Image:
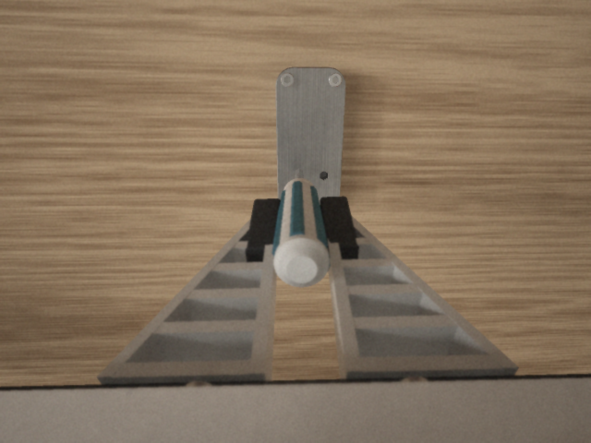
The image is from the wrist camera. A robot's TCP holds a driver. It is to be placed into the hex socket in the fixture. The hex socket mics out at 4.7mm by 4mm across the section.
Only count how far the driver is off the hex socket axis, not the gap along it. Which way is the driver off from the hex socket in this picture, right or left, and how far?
Left, 13.2 mm

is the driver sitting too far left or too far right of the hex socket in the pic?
too far left

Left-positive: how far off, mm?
13.2 mm

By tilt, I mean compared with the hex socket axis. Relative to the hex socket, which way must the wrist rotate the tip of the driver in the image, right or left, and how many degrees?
Left, 3 degrees

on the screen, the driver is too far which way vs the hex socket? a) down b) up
b
